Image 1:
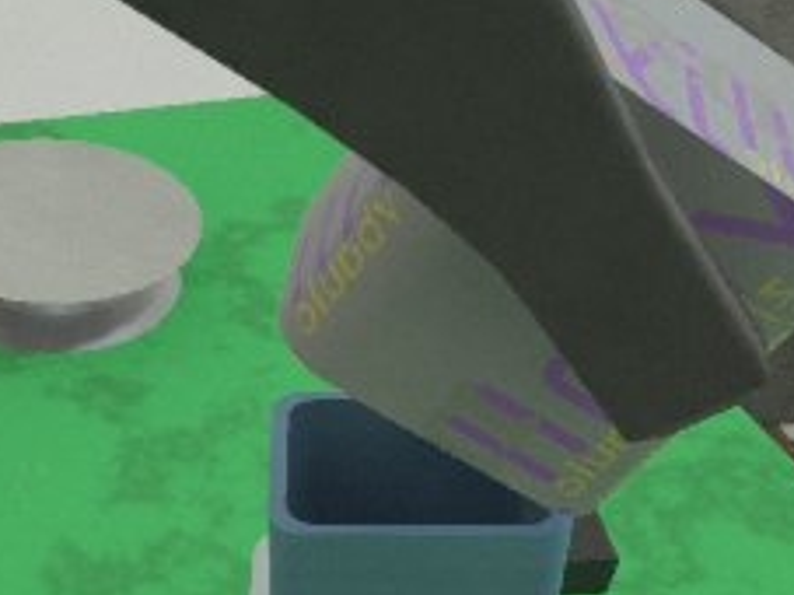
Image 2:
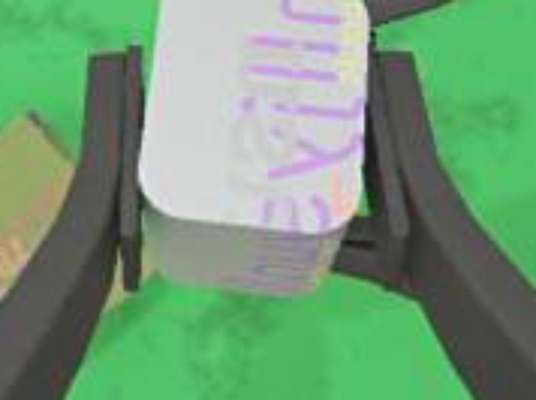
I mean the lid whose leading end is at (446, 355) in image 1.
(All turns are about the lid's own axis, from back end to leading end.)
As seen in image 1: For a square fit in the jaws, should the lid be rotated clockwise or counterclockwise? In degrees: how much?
counterclockwise, 7°
